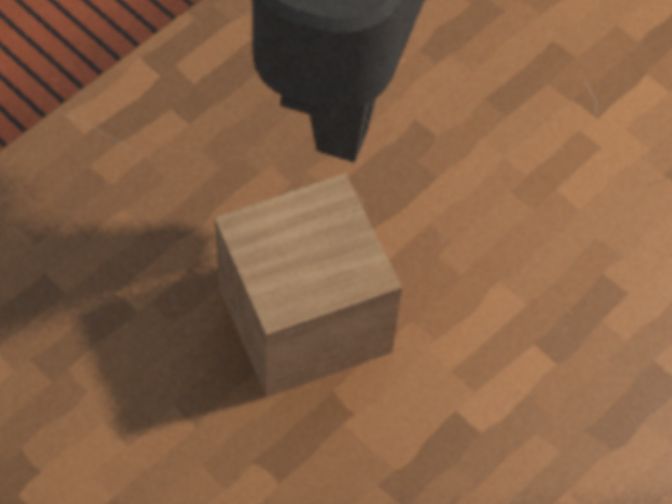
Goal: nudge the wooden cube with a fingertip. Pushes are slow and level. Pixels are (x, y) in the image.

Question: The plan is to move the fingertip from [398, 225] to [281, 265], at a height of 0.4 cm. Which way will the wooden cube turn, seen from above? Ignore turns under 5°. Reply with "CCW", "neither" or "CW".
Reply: CCW
